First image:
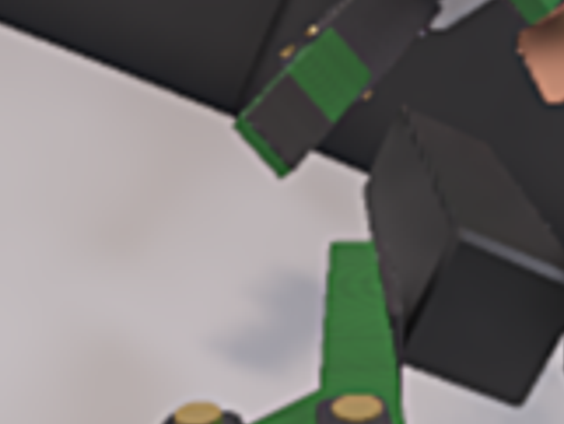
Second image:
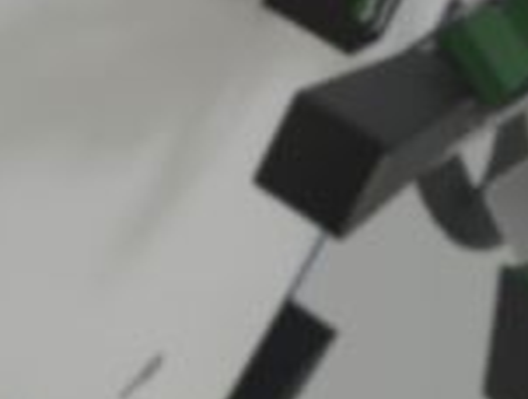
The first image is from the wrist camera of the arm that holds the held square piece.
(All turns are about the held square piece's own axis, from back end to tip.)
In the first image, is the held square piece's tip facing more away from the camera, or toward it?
Away
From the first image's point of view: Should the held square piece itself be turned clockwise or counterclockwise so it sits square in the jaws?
Counterclockwise
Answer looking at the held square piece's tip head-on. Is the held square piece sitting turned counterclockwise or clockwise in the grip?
Counterclockwise
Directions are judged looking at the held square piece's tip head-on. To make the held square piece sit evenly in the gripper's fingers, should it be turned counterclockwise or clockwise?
Clockwise
